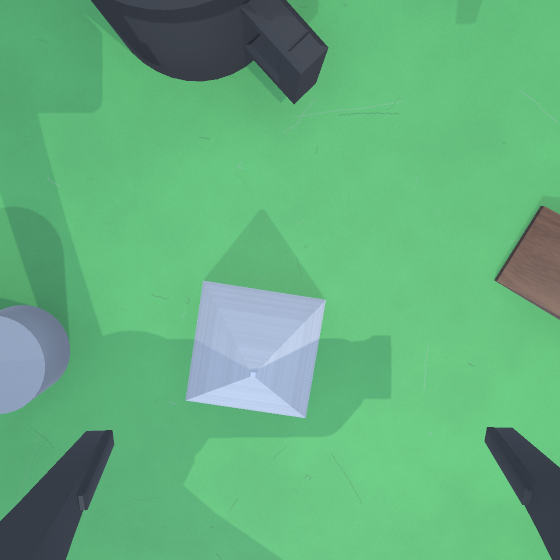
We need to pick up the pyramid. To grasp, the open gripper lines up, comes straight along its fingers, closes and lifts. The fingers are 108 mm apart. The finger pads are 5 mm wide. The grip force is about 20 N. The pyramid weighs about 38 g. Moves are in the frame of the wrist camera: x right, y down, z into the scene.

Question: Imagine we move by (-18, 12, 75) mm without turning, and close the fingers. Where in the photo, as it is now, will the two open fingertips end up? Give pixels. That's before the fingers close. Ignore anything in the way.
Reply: (125, 412) and (377, 410)

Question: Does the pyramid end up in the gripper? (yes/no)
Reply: no

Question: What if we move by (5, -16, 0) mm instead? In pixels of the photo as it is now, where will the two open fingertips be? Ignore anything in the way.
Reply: (132, 380) and (502, 378)

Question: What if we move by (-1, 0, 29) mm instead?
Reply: (137, 411) and (450, 409)

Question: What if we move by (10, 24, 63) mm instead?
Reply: (186, 451) and (450, 448)
